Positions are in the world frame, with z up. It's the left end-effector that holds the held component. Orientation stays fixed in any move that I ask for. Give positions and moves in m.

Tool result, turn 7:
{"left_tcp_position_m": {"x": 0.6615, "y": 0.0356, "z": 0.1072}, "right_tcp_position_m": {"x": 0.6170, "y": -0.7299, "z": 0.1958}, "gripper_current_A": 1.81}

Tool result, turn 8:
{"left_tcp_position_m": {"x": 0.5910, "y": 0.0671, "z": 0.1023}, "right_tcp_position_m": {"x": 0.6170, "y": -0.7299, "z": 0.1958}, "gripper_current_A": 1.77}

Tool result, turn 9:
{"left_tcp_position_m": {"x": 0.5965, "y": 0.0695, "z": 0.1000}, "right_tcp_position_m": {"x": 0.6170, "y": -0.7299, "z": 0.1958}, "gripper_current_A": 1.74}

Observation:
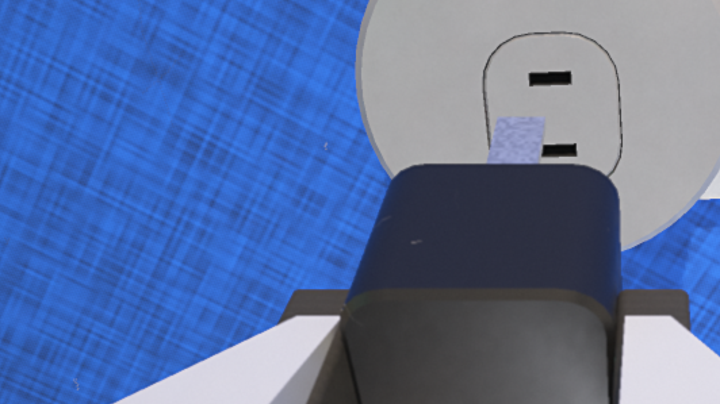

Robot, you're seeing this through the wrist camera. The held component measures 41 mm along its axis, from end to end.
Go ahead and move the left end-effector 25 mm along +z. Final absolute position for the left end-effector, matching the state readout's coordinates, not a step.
{"x": 0.5965, "y": 0.0695, "z": 0.1250}
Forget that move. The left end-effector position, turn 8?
{"x": 0.5910, "y": 0.0671, "z": 0.1023}
